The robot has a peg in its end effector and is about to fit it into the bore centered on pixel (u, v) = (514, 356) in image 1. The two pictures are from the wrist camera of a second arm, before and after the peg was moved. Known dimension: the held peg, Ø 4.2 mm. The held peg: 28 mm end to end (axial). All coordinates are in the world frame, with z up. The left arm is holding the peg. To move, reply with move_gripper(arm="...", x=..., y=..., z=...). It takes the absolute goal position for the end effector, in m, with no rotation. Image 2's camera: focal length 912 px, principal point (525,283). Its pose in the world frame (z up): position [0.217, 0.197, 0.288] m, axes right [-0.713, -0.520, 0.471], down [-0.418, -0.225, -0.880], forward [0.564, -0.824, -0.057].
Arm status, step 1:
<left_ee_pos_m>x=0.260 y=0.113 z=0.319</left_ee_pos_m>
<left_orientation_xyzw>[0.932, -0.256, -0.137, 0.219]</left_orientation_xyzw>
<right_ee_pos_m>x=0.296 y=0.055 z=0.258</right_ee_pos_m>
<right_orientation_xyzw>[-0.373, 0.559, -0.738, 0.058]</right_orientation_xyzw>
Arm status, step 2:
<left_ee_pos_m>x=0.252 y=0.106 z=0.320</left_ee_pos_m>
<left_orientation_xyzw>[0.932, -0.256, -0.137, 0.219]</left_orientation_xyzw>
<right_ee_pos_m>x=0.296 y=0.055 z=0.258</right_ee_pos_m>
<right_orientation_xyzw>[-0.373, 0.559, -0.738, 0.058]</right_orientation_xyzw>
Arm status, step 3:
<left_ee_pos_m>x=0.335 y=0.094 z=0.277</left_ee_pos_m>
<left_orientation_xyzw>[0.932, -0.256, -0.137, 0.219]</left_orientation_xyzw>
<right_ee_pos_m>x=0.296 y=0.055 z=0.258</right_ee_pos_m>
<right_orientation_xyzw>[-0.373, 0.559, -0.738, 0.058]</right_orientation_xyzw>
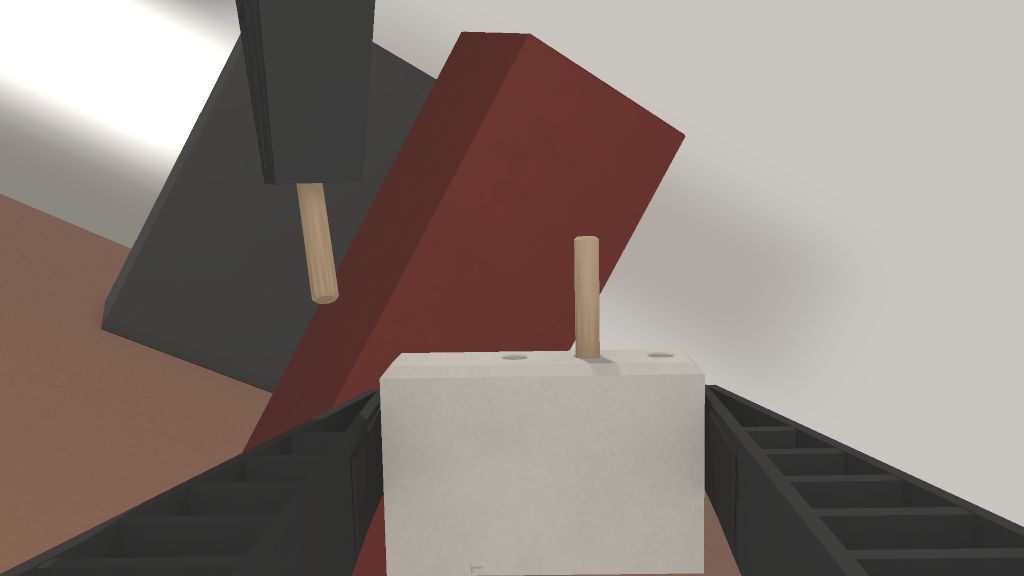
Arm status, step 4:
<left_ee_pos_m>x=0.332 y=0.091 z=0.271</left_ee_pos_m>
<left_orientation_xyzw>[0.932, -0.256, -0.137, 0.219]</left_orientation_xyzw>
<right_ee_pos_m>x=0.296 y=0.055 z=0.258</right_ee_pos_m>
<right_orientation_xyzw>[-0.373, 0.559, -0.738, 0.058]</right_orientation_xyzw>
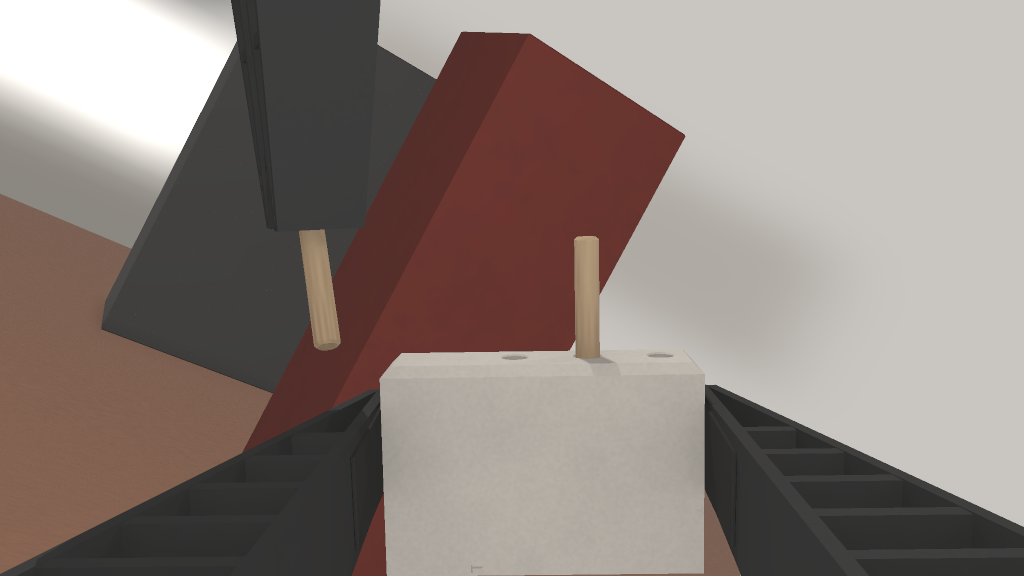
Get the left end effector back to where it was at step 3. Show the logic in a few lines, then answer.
Now at x=0.332 y=0.091 z=0.271
Move by x=0.003 y=0.003 z=0.006
x: 0.332 + 0.003 = 0.335
y: 0.091 + 0.003 = 0.094
z: 0.271 + 0.006 = 0.277
So: move_gripper(arm="left", x=0.335, y=0.094, z=0.277)

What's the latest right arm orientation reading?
[-0.373, 0.559, -0.738, 0.058]

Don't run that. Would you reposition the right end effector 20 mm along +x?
move_gripper(arm="right", x=0.316, y=0.055, z=0.258)
